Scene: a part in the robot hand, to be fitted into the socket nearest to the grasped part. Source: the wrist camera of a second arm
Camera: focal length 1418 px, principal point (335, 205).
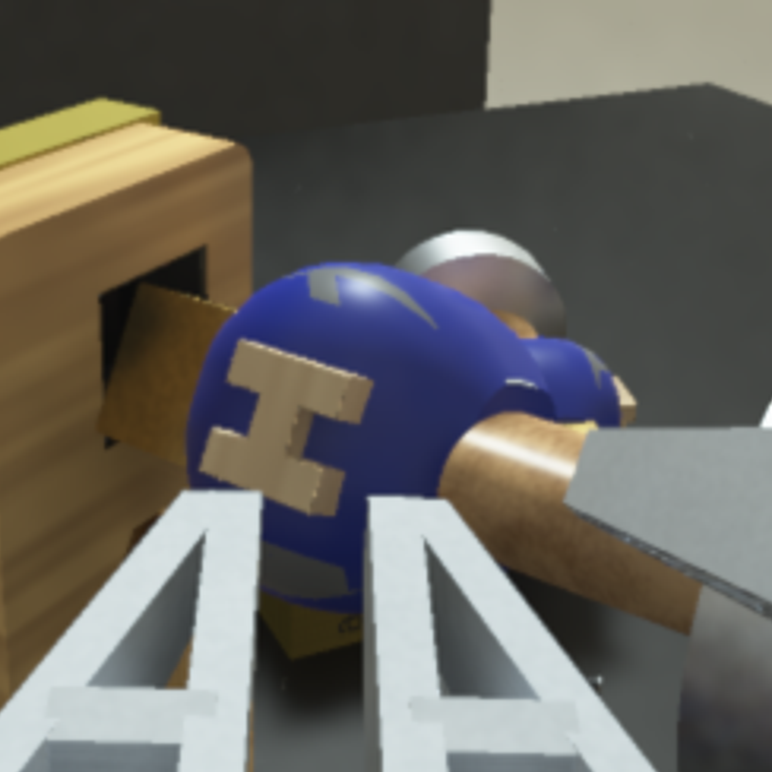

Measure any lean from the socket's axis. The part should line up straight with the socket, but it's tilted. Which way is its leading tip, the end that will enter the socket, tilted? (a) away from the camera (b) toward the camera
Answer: a

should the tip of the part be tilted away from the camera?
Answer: no

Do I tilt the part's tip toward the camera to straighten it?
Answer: Yes.

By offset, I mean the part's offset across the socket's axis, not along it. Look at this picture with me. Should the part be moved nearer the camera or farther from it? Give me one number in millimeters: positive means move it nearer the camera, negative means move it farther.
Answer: +1.1 mm

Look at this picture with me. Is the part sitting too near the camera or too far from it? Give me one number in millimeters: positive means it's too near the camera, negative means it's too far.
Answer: -1.1 mm

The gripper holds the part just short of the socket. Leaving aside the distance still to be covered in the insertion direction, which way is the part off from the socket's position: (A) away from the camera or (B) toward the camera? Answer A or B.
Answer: A

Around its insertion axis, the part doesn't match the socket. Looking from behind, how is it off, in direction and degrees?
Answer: Clockwise by 28°

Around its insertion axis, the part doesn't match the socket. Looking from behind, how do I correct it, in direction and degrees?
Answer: Counter-clockwise by 28°

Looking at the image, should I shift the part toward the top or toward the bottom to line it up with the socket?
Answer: Shift it toward the top of the image.

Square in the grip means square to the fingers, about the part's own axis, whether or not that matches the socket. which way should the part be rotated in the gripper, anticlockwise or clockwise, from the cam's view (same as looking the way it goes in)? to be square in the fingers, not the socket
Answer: clockwise

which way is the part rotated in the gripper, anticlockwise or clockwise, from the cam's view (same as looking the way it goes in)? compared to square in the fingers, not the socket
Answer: anticlockwise
